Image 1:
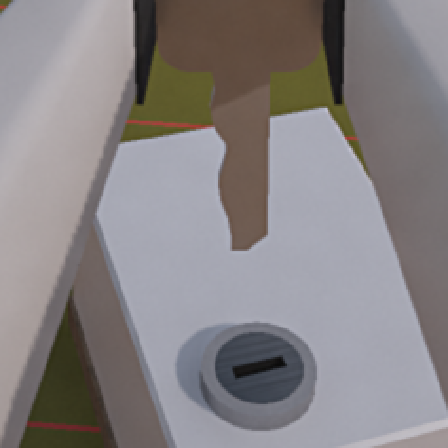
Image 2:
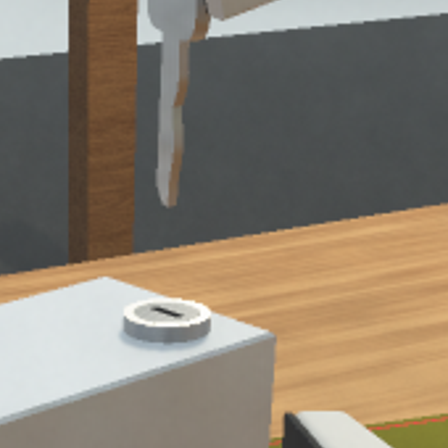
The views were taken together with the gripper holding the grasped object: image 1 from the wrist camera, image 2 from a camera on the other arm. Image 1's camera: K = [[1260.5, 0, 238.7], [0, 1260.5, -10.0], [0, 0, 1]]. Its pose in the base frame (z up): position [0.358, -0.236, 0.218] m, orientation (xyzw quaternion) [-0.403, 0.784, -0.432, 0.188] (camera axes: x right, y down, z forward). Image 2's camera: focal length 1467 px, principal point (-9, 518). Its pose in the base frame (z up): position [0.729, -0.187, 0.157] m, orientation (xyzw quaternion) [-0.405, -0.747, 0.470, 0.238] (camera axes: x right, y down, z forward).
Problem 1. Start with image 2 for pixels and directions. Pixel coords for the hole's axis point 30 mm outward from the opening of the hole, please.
(171, 173)

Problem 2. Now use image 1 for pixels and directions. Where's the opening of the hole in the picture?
(259, 367)

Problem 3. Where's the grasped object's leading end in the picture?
(239, 245)

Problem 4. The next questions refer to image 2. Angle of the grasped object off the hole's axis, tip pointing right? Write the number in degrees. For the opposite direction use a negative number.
-0.7

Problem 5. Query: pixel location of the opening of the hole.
(166, 312)

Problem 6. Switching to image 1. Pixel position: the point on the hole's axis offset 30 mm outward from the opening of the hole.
(272, 232)

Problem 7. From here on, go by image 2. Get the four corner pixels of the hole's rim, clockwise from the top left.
(149, 308), (156, 306), (185, 316), (177, 318)

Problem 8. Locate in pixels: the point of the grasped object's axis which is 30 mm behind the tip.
(175, 54)

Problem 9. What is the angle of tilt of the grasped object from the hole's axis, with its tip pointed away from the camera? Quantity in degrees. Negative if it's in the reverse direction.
3.1

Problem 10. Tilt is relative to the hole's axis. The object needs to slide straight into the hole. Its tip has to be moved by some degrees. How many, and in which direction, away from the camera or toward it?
3.1 degrees, toward the camera.

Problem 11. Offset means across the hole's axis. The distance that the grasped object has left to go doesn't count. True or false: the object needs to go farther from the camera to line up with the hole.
True

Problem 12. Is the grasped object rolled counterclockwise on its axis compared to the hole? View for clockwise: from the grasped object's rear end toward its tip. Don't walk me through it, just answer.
no

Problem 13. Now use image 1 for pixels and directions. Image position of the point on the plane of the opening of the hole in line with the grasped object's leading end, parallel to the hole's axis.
(230, 354)

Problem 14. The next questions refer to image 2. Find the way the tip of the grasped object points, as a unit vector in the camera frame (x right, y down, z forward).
[0.02, 0.87, 0.49]

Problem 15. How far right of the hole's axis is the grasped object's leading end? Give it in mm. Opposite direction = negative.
-0.1

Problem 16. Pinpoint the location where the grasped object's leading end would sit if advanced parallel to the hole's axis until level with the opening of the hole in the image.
(166, 320)

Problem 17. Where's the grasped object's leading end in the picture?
(169, 204)

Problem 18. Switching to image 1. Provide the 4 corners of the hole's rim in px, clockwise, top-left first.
(231, 367), (282, 355), (286, 366), (235, 378)
